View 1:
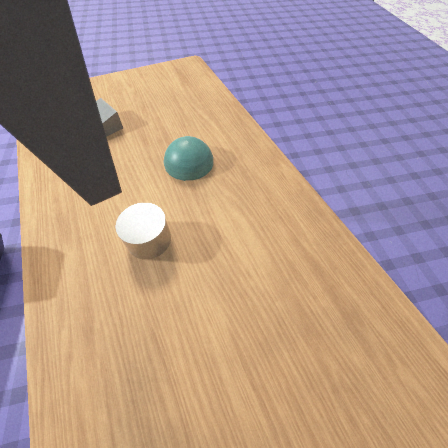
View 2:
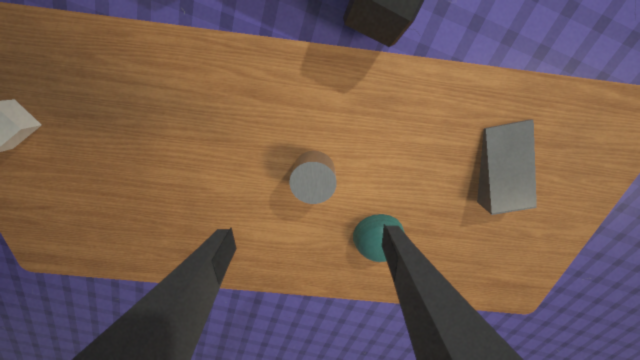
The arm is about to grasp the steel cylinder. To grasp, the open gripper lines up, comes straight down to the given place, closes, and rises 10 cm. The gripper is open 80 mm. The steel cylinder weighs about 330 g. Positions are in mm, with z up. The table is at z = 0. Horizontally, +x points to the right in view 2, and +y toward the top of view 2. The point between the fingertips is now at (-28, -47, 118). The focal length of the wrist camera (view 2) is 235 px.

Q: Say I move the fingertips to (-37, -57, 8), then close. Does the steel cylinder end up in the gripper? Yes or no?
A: Yes

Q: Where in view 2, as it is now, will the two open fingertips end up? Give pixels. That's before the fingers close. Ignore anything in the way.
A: (265, 174) and (346, 172)

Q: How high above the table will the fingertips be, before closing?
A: 8 mm

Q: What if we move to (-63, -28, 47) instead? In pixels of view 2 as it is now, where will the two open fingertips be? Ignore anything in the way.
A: (218, 160) and (320, 157)
